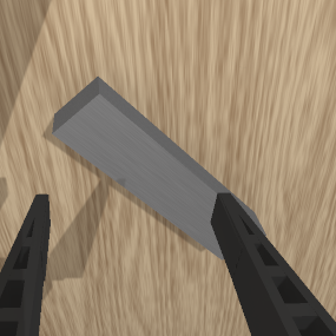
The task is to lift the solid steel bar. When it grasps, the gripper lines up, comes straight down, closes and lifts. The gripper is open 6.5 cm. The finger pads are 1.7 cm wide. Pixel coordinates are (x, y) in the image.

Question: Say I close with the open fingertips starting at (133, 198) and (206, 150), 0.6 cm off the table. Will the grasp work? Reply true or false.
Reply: true
